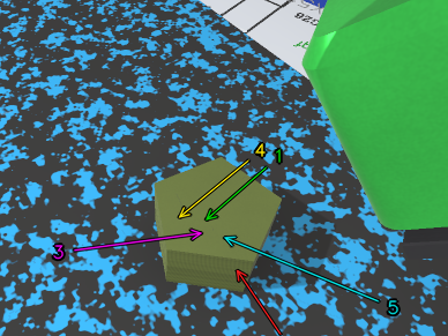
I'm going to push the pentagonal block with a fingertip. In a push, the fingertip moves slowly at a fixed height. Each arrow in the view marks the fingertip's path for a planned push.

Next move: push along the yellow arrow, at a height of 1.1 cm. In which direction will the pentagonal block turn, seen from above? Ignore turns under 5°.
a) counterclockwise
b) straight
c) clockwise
a
